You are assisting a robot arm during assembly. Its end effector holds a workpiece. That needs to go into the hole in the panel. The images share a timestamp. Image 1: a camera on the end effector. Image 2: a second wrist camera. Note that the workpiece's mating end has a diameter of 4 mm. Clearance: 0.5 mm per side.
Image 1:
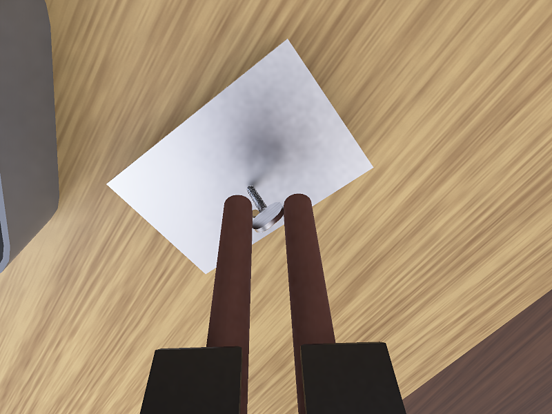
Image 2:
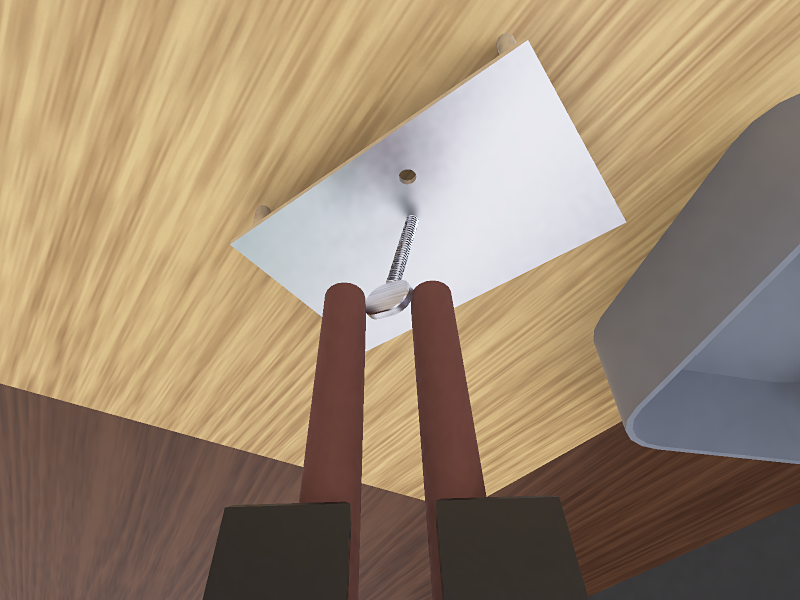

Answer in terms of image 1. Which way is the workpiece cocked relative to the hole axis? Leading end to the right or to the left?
left

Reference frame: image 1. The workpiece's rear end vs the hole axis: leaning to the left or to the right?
right

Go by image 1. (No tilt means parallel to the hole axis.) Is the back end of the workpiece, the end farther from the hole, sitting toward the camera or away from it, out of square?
Toward the camera

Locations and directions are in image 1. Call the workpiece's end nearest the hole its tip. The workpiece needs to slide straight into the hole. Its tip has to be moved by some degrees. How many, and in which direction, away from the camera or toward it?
6.8 degrees, toward the camera.

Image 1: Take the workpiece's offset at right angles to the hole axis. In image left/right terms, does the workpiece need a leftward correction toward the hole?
No

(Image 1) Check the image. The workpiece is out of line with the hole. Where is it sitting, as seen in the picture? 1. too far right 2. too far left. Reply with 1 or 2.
2

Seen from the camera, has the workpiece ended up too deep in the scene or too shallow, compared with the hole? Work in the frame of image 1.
Too shallow

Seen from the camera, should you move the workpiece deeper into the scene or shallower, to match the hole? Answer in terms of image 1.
Deeper

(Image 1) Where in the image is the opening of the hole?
(255, 213)

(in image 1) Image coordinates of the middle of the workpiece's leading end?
(250, 189)

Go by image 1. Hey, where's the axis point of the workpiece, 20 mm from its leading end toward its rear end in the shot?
(261, 206)

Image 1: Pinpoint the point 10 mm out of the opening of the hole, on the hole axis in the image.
(255, 224)

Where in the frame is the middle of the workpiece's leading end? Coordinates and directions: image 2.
(412, 219)

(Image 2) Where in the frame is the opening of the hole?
(407, 176)

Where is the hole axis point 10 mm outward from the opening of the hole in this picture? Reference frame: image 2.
(409, 197)

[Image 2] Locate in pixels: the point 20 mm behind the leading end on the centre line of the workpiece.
(397, 267)

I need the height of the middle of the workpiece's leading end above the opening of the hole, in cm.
0.12 cm

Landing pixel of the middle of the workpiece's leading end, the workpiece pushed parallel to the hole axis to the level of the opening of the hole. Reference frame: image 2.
(412, 217)

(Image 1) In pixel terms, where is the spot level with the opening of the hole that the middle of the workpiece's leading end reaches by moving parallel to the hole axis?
(250, 188)
